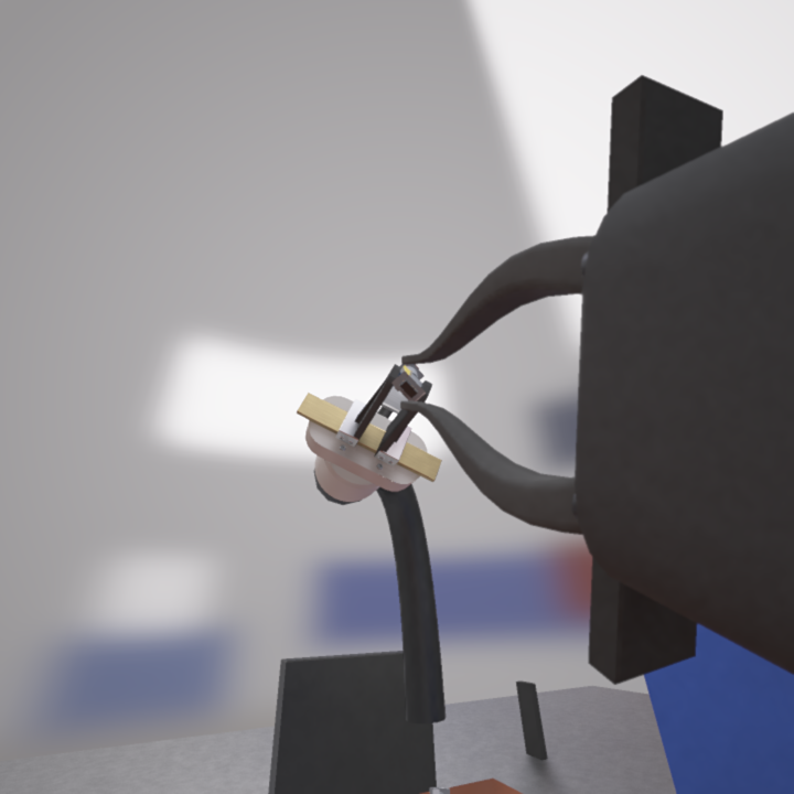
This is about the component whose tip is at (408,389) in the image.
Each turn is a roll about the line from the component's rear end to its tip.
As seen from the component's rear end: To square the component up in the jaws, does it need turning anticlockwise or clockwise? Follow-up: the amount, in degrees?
19 degrees clockwise
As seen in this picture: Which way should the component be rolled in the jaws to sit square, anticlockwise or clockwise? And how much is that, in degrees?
19 degrees anticlockwise
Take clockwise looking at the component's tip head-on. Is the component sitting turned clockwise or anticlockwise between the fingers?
Clockwise
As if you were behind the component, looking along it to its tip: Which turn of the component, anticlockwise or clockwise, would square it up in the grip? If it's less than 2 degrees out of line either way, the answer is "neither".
Clockwise
